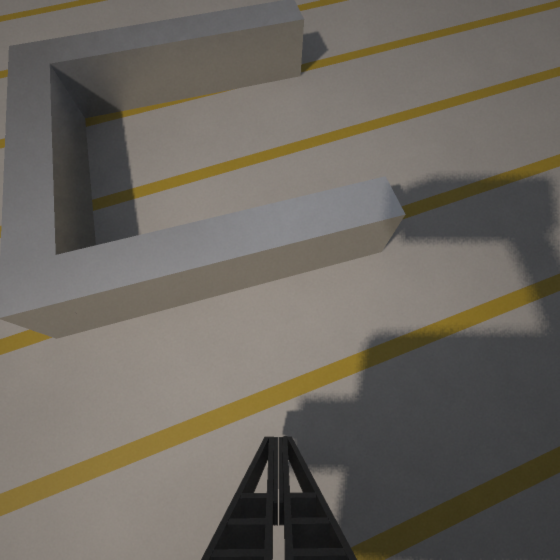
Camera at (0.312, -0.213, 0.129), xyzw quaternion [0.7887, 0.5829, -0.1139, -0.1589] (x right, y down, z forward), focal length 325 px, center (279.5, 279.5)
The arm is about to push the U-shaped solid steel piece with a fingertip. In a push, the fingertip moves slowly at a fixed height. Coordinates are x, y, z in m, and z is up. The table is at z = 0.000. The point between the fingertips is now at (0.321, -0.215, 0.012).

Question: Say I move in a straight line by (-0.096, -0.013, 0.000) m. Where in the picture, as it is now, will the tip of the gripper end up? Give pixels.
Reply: (184, 215)

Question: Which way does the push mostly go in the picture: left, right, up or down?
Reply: up

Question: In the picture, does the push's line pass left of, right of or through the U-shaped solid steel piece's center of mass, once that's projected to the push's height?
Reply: Through it

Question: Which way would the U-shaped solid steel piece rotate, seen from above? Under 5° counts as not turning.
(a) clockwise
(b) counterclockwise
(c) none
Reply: c
